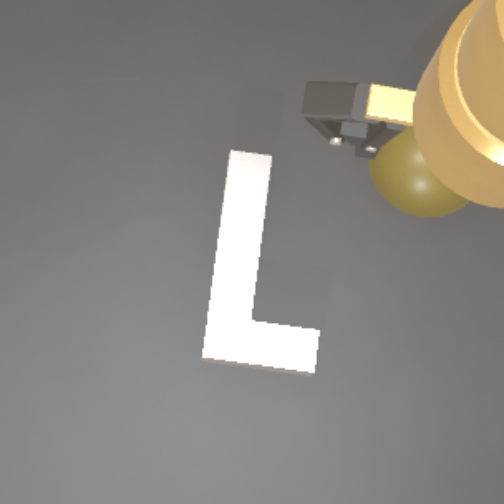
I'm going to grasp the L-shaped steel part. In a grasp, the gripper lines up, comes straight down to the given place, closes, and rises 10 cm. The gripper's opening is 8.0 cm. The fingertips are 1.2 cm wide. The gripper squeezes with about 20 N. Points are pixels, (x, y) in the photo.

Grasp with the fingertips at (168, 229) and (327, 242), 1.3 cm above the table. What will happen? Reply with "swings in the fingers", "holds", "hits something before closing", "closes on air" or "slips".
holds
